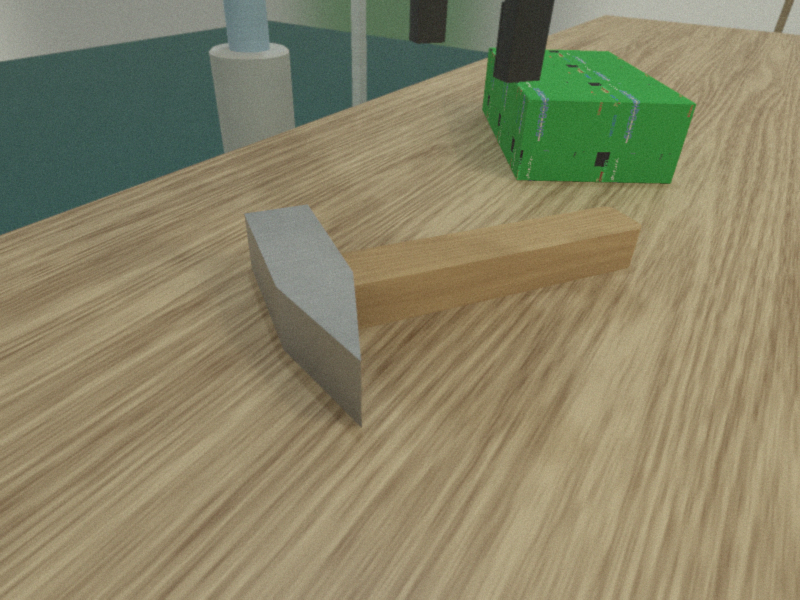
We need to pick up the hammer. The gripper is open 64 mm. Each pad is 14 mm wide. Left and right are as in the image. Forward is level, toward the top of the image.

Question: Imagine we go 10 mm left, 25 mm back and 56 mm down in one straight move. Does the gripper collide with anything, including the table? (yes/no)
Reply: no
